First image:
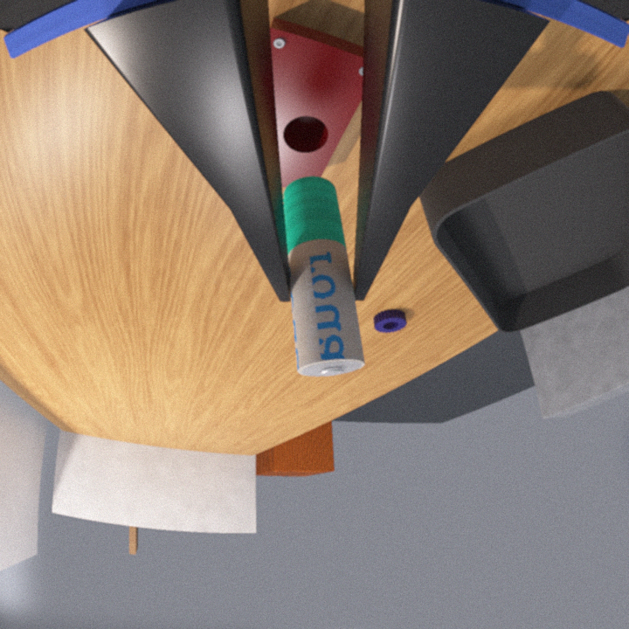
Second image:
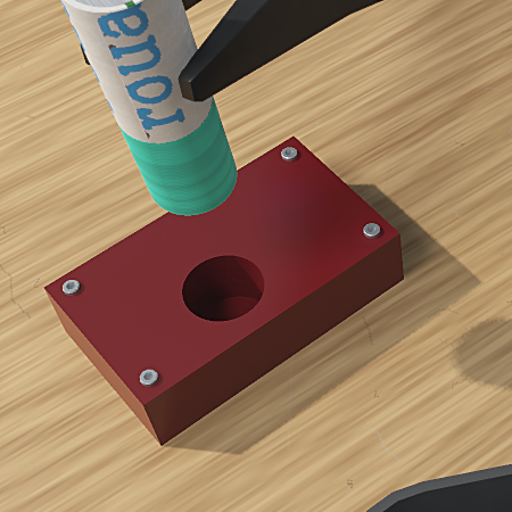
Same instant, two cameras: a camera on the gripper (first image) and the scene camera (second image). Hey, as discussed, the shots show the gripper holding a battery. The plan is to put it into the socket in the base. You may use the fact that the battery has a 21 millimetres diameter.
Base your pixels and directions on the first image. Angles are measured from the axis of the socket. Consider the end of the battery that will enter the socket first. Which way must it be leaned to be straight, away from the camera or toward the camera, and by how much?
Away from the camera, 8°
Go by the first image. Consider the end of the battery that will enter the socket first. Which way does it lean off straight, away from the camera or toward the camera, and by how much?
Toward the camera, 8°
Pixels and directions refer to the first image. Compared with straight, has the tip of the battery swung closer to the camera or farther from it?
closer
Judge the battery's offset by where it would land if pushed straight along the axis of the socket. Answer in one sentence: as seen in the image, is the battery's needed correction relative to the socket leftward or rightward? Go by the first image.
Its needed correction is leftward.
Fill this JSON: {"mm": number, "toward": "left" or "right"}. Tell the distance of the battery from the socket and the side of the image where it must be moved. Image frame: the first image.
{"mm": 0.9, "toward": "left"}
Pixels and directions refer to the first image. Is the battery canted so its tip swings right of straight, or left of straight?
Left
